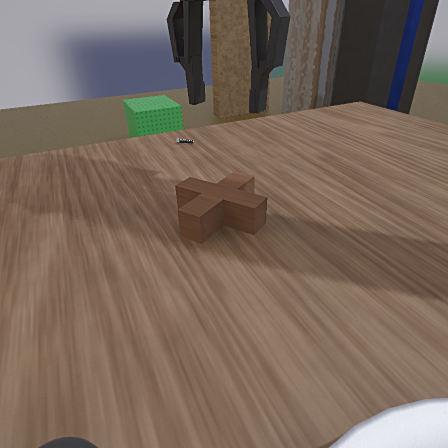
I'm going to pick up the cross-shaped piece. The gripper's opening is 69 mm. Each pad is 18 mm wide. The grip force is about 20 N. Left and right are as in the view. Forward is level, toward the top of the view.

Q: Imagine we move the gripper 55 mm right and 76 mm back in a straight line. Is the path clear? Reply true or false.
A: true
